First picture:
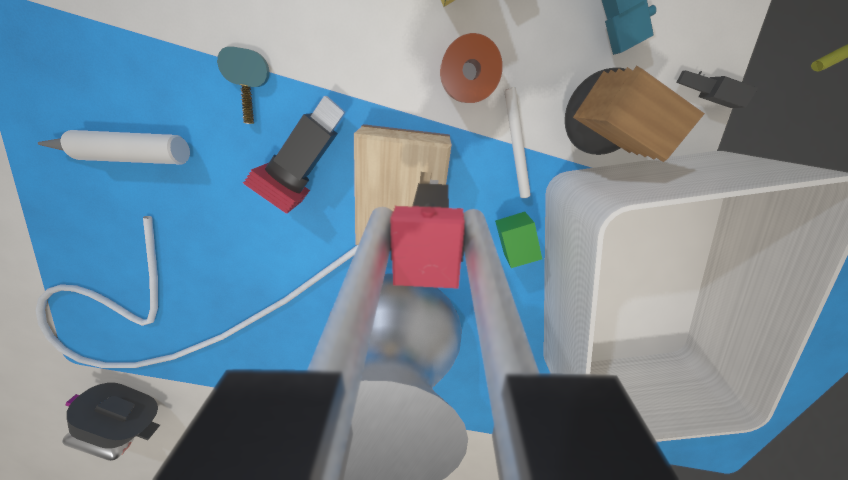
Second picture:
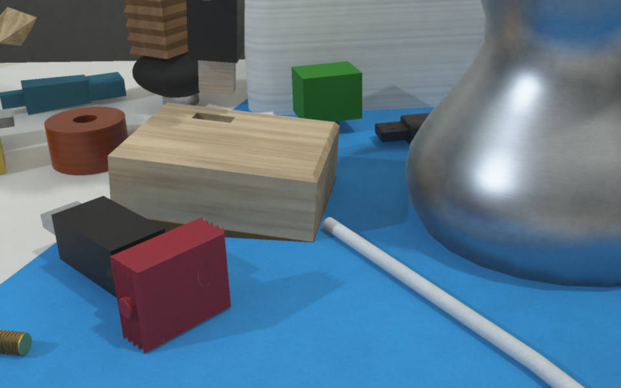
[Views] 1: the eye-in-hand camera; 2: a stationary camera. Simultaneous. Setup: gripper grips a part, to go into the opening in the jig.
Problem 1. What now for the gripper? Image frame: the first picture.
Tilt the part's tail end 3 degrees to the right, pivoting on its leading end. Turn it 5 degrees clockwise, as seen from its tail end. Move the part 5.1 mm to the left. Then guide it straight in.
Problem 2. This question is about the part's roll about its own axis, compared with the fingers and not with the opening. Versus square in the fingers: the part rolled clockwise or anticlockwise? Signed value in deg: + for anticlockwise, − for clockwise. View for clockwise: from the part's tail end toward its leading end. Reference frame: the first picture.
0
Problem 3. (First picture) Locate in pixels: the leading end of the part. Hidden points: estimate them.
(434, 190)
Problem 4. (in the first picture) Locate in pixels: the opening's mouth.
(424, 184)
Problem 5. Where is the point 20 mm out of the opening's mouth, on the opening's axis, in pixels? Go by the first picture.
(424, 197)
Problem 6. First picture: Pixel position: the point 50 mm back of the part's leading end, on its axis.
(429, 233)
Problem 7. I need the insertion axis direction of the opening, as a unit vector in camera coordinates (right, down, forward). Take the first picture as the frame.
[-0.01, -0.49, 0.87]
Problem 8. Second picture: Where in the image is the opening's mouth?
(213, 117)
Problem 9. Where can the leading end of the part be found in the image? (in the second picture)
(217, 91)
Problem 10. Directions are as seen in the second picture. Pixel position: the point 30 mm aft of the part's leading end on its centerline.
(216, 10)
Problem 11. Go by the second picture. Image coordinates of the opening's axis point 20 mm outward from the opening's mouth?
(213, 64)
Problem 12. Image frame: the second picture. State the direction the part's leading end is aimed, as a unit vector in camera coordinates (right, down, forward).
[-0.05, 0.88, 0.47]
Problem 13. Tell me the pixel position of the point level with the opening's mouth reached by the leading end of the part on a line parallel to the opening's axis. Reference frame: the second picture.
(217, 113)
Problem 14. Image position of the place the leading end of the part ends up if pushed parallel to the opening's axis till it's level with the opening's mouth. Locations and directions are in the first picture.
(433, 185)
